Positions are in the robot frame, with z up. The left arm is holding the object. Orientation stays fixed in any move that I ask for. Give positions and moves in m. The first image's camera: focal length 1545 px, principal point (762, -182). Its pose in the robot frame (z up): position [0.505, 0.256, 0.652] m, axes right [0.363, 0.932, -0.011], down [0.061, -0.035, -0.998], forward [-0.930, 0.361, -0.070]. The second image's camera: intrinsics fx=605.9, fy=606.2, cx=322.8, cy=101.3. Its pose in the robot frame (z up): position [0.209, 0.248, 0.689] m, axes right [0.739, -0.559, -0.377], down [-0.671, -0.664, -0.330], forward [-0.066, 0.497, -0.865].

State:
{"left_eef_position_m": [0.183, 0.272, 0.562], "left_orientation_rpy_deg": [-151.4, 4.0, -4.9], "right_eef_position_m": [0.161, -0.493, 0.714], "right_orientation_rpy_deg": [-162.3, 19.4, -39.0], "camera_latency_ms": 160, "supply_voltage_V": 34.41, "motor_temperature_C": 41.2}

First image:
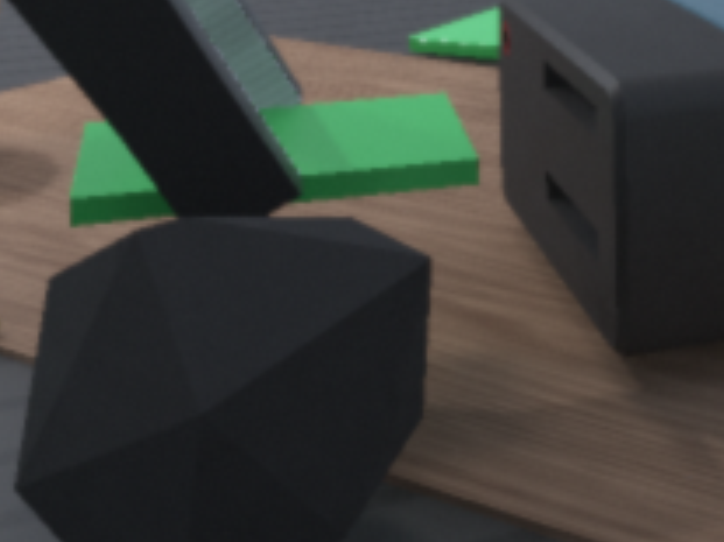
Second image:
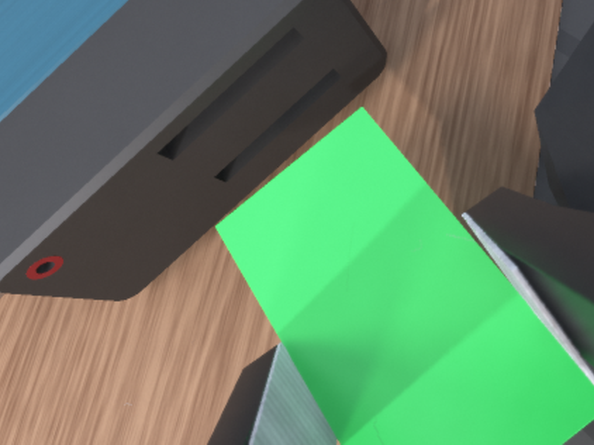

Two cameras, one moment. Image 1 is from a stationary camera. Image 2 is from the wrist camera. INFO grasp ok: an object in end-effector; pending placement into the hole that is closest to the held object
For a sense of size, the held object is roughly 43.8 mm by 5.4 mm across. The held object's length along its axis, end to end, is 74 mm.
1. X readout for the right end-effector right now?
0.161
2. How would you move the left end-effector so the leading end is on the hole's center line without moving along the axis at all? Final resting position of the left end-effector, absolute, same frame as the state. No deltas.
[0.183, 0.272, 0.568]
